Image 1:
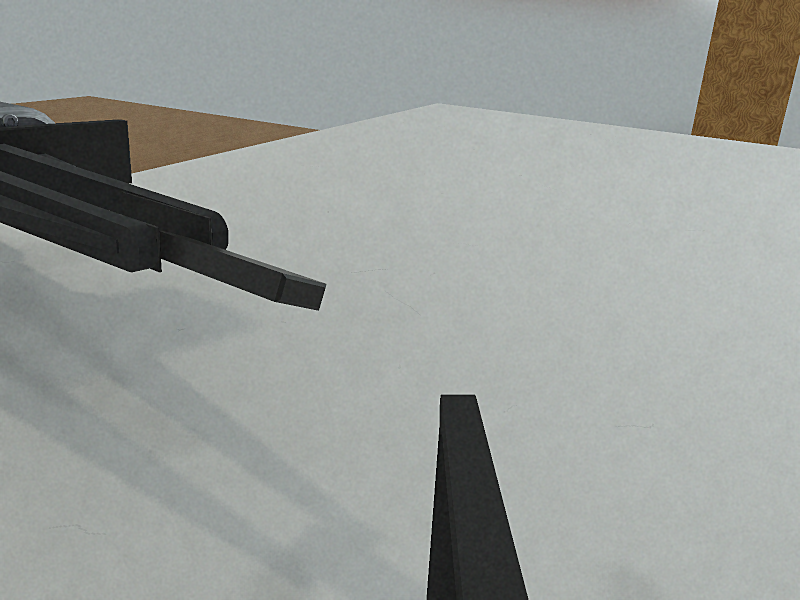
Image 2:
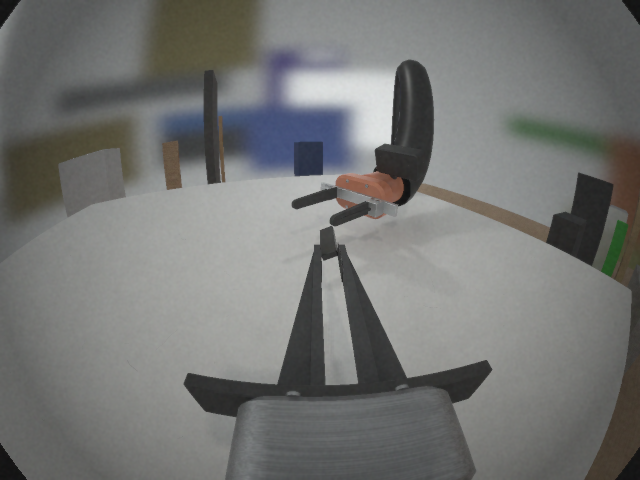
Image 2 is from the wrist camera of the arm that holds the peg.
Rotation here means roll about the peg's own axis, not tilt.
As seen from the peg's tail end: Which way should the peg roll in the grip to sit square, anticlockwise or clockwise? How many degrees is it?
Clockwise, 22.1°
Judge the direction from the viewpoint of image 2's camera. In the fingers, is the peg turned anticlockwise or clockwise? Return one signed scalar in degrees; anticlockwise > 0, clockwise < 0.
22.1
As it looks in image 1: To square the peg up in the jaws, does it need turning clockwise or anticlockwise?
Anticlockwise
